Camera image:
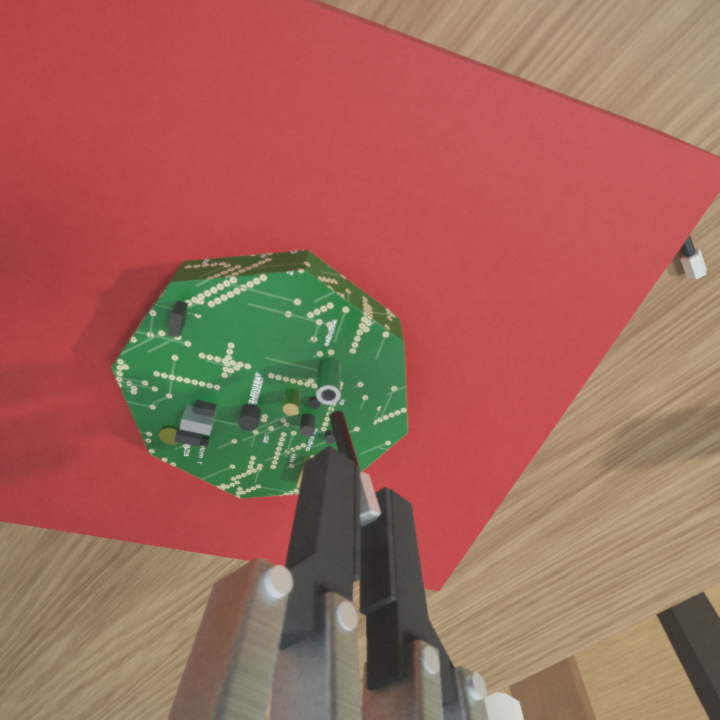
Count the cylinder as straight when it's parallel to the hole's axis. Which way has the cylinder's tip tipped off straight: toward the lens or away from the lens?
Toward the lens, by 16°.
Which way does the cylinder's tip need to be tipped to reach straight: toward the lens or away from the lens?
Away from the lens, by 16°.
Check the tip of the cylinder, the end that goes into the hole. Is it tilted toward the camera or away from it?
Toward the camera
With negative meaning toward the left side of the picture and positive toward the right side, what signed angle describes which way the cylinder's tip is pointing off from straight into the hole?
-14°
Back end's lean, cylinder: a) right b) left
a
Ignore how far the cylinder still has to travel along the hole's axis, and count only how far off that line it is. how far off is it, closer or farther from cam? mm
closer, 1.8 mm
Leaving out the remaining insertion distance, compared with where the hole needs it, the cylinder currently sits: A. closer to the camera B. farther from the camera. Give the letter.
A
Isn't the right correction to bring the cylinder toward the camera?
No
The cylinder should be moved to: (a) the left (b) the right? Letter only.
a
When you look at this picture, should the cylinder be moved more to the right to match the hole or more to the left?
left
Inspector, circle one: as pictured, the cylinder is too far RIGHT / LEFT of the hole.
Right
